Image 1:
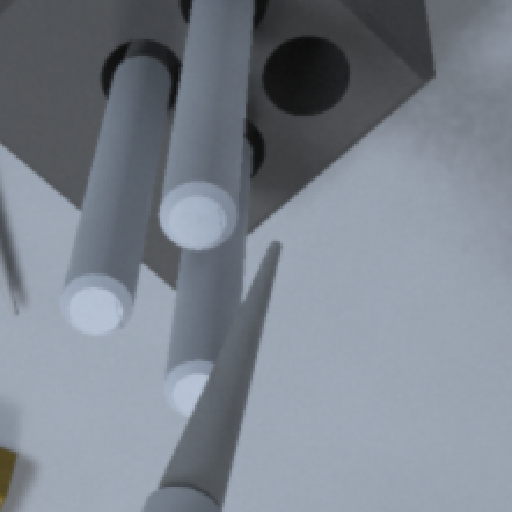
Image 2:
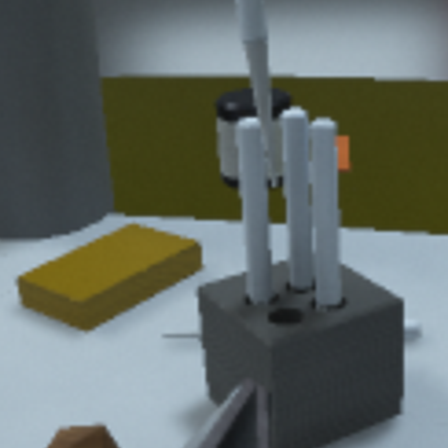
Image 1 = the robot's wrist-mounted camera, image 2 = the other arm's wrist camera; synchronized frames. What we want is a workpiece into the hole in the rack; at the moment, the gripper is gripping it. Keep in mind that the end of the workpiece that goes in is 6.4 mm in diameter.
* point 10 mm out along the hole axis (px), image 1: [305, 111]
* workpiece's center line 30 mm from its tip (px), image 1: [211, 434]
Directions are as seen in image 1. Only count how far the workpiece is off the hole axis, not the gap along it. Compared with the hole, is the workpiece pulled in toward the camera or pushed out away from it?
Pushed out
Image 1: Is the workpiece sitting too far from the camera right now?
Yes
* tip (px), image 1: [276, 245]
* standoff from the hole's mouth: 38.7 mm
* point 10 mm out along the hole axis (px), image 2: [284, 285]
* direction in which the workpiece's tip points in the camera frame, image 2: [0.13, 0.96, 0.25]
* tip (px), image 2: [275, 186]
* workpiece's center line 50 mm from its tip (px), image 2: [250, 6]
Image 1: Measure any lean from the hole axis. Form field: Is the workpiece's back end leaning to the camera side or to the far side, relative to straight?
The back end leans 7.6° to the far side.
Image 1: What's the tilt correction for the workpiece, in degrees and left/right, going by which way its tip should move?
10.5° left
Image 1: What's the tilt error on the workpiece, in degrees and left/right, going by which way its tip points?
10.5° right
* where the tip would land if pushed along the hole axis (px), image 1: [281, 92]
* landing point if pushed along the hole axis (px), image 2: [282, 311]
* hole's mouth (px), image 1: [306, 76]
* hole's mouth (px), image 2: [286, 316]
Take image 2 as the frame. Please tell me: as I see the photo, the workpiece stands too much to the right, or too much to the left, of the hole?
Too much to the left
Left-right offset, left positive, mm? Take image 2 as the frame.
1.2 mm
